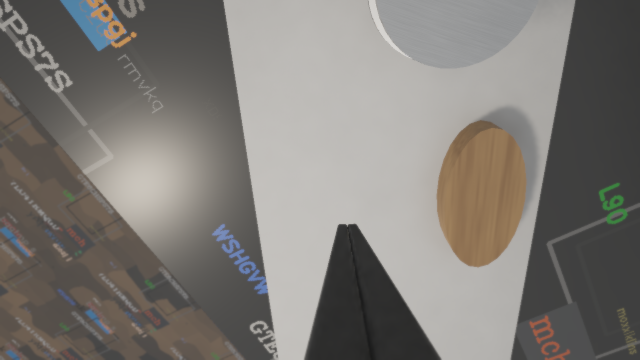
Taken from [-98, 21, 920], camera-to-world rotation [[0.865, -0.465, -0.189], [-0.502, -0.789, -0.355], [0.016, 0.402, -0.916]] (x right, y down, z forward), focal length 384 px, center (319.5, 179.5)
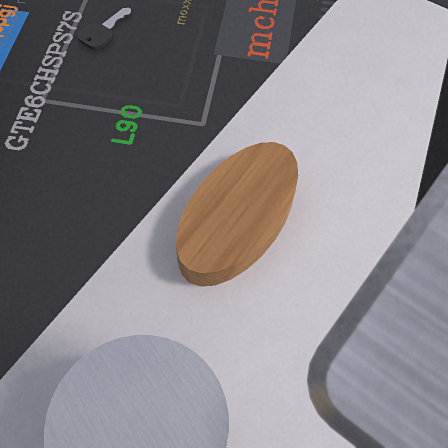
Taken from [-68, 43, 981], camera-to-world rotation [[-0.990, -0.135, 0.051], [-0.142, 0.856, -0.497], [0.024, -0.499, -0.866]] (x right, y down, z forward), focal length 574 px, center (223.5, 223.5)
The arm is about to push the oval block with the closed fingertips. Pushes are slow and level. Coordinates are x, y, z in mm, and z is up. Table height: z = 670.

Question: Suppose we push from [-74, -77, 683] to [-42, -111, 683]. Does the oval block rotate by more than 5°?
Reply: Yes
